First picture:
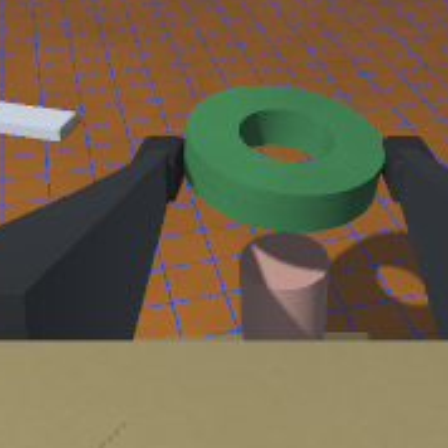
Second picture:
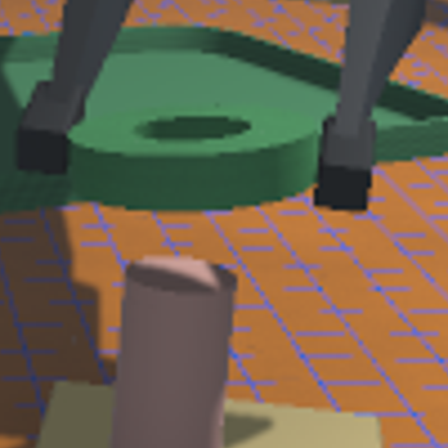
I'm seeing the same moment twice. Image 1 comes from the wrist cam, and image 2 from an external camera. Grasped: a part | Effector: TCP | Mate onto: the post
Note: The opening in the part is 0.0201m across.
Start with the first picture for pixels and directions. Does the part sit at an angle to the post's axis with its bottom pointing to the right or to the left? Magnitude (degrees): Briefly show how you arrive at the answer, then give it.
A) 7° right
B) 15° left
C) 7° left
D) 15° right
Bottom at [280, 171]
10 mm back along its center line: [287, 131]
If it were straight, that would be at [281, 130]
The difference has a component of 6.1 px to the right
At about 4.85 px/mm, that's 6.1 / 4.85 = 1.3 mm
Its back end leans asin(1.3 / 10) = 7° that way, so its bottom points to the left
Final answer: C

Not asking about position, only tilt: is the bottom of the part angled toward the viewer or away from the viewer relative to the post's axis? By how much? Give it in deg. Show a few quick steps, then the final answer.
If it were straight, the part would be seen about 57° from end-on
It's seen about 56° from end-on
Its back end leans 57 - 56 = 1° toward the viewer, so its bottom points away from the viewer
Final answer: 1° away

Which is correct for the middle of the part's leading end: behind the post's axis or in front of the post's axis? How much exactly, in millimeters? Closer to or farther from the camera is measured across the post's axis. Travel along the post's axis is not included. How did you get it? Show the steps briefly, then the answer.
The first picture: bottom at [280, 171], post at [284, 259]
The second picture: bottom at [193, 182], post at [180, 274]
Let g be the gap along the axis, d the offset away from the first picture's camera, and s the offset to the right in the first picture
s ≈ -1.3 mm
In the first picture it looks 18.6 mm out along the axis: 0.77 g + 0.64 d = 18.6
In the second picture it looks 15.6 mm out along the axis: 0.95 g - 0.32 d + 0.03 s = 15.6
Solving: g = 18.7 mm, d = 6.6 mm
Final answer: 6.6 mm behind
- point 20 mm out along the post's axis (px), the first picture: [286, 183]
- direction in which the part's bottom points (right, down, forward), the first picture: [-0.14, 0.82, 0.55]
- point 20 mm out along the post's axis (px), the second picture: [190, 164]
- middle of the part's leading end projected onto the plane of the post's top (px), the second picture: [183, 287]
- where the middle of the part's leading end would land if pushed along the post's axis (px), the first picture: [278, 240]
